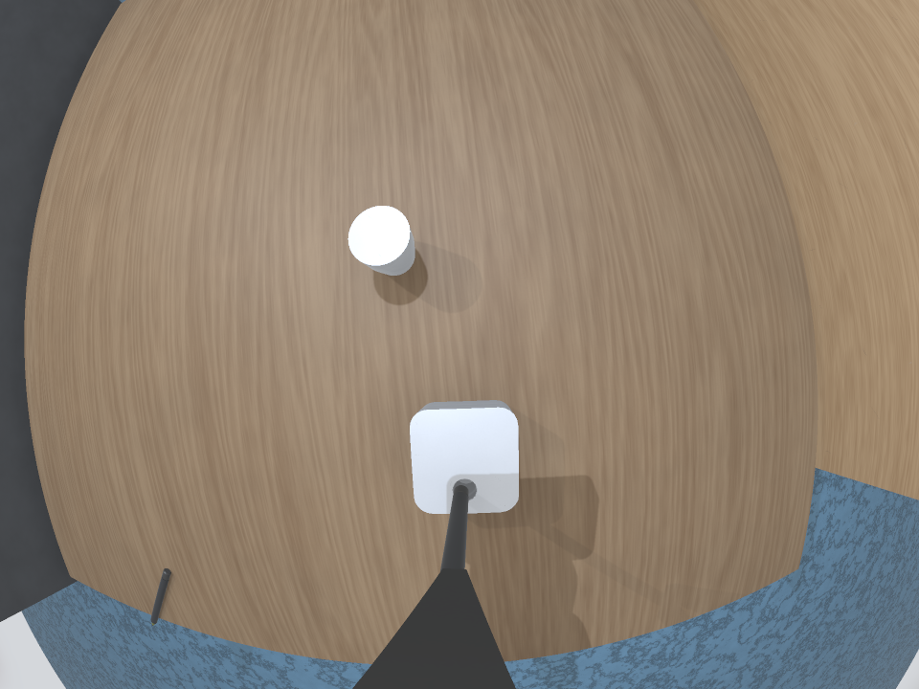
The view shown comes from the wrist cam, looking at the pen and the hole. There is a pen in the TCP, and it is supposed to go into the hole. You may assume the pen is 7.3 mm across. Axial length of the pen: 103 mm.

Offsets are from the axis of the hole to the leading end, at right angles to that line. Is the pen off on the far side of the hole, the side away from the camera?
Yes
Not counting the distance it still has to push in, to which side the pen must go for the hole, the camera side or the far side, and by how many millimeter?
To the camera side, 0.8 mm.
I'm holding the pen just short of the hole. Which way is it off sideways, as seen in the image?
Left.
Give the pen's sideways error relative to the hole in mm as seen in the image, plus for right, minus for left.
-1.6 mm
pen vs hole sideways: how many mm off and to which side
1.6 mm, left
